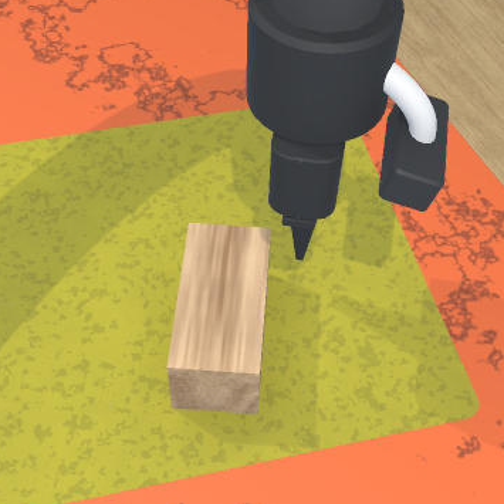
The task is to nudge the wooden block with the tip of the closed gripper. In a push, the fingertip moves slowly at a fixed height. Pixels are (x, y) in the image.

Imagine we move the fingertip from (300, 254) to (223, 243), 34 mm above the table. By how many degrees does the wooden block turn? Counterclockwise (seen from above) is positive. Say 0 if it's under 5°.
25
